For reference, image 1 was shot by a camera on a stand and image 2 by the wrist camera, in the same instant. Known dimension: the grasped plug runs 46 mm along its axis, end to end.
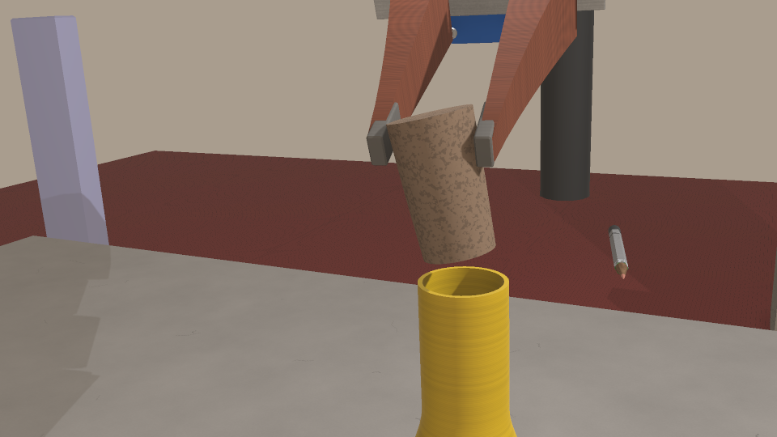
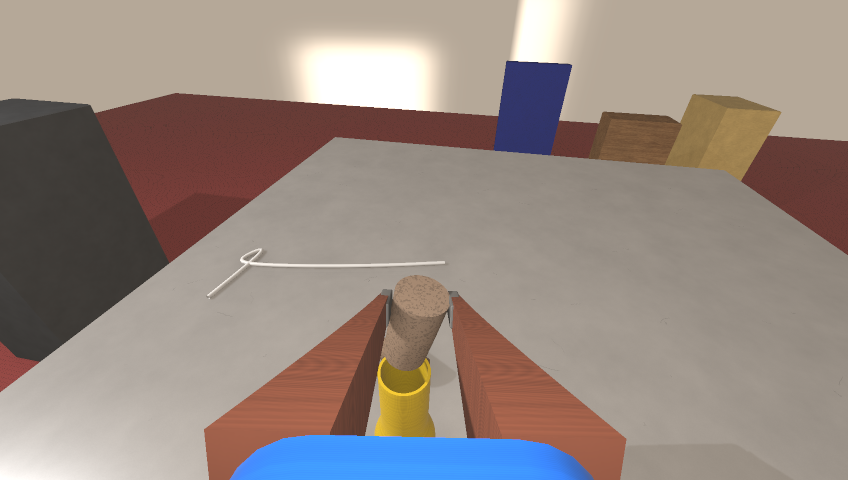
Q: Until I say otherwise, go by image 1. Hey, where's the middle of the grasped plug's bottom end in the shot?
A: [459, 252]
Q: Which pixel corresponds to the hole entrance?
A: [463, 281]
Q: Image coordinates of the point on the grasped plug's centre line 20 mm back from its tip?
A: [446, 192]
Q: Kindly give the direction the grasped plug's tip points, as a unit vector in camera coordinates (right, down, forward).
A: [0.23, 0.96, 0.18]
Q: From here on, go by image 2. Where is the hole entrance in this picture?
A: [404, 371]
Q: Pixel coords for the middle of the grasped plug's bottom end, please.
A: [404, 351]
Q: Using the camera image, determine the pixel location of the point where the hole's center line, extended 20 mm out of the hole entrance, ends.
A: [404, 348]
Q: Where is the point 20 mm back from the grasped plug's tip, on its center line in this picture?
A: [412, 328]
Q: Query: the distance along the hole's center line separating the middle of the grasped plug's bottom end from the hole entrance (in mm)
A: 11.6
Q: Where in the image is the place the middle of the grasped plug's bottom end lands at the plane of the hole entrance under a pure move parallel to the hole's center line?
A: [404, 364]
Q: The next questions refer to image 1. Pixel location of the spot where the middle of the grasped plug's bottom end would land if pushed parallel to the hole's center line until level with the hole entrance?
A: [460, 285]
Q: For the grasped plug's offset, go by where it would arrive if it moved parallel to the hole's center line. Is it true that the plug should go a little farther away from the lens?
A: Yes
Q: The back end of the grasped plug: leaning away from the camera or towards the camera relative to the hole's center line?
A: away
